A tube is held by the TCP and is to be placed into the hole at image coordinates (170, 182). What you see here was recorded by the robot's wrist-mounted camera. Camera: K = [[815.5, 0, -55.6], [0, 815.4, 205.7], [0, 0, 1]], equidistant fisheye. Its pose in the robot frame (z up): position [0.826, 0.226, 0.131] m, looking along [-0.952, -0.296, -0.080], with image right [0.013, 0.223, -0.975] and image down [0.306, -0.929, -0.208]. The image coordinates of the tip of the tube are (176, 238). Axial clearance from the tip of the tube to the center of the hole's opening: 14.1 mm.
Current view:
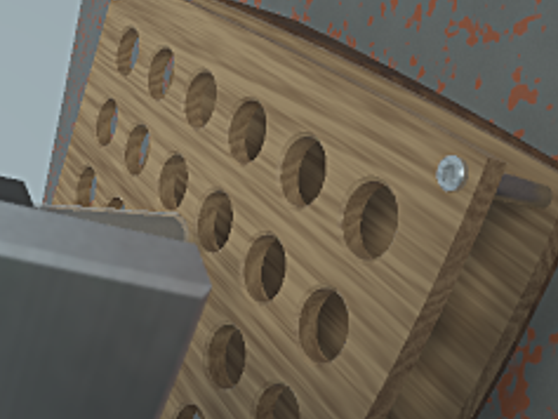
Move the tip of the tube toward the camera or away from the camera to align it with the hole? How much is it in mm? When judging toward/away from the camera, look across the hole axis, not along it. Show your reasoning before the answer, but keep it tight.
Leading end at (176, 238), hole at (170, 182)
Gap along the axis ≈ 14.1 mm
Pushed straight in, it lands at (225, 244)
Its miss has a component of 62.9 px toward the camera
Scale that way ≈ 2.16 px/mm
Offset = 62.9 / 2.16 = 29.1 mm
Final answer: Away, 29.1 mm
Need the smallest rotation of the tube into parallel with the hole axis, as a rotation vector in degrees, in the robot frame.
[-3, -2, 1]
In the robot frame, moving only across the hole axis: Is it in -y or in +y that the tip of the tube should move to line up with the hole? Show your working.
Move down in the image ≈ -13.6 mm, along [0.27, -0.96, -0.08]
Move away from the camera ≈ 29.2 mm, along [-0.94, -0.28, 0.20]
y: -13.6 × -0.96 + 29.2 × -0.28 = 4.9 mm
Final answer: +y
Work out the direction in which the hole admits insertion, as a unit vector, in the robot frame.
[-0.22, 0.02, -0.98]
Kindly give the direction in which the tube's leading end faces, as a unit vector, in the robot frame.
[-0.25, 0.07, -0.97]
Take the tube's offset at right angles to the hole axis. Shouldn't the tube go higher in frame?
Yes
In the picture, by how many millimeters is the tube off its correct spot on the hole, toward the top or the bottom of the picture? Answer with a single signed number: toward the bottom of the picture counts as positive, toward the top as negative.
+13.6 mm
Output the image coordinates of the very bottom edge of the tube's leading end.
(174, 260)
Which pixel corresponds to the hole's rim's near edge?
(185, 183)
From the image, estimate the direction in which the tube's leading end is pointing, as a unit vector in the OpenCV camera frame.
[0.95, 0.06, 0.30]
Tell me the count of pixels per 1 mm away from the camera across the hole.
1.9
